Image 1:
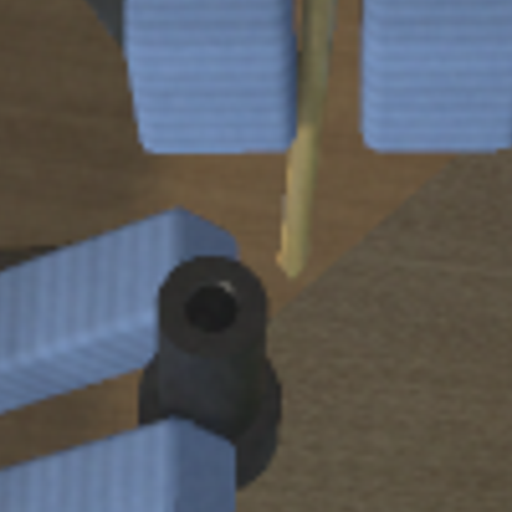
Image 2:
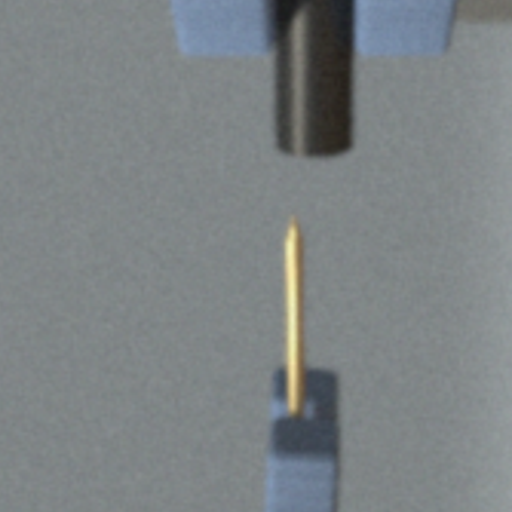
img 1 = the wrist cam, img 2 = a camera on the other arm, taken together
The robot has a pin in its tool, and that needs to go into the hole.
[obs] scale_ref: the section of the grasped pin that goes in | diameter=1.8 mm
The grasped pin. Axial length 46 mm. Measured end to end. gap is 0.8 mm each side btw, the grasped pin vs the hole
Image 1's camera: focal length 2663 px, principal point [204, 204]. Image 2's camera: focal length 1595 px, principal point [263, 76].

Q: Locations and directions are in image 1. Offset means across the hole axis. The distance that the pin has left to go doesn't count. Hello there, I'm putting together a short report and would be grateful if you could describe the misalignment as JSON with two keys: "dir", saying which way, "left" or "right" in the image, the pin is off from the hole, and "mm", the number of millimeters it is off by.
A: {"dir": "right", "mm": 5.2}

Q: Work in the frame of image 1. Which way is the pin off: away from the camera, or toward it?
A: toward

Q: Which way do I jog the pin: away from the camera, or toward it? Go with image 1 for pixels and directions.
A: away

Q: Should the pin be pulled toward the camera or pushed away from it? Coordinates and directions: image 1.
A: pushed
